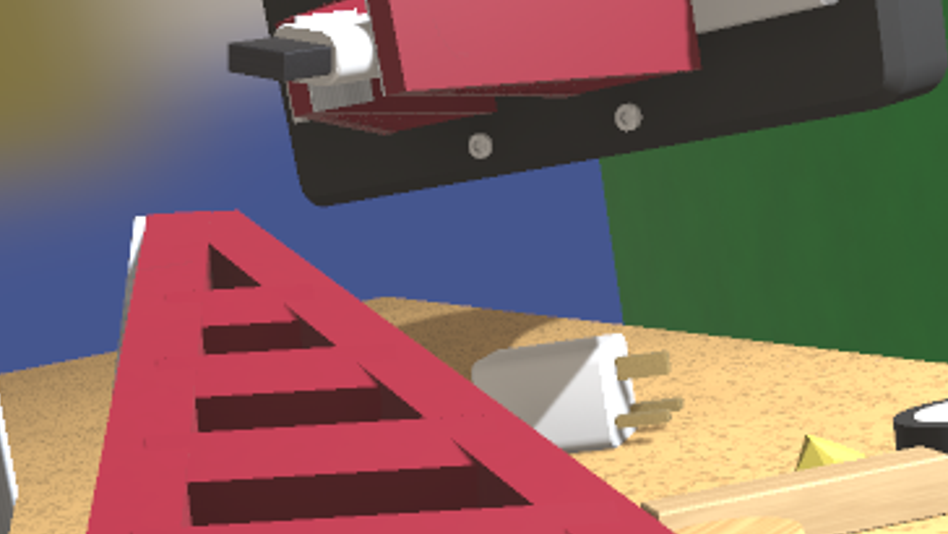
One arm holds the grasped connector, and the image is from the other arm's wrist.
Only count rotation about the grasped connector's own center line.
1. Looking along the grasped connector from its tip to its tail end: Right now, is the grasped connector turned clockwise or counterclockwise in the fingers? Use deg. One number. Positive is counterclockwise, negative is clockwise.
-18.0
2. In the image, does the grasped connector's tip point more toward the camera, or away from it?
Toward
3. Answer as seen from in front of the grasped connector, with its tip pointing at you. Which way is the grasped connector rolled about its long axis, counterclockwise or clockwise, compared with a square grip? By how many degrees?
18.0° clockwise
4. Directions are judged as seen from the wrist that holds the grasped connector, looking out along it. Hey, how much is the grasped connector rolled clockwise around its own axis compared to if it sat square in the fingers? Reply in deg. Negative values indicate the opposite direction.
-18.0
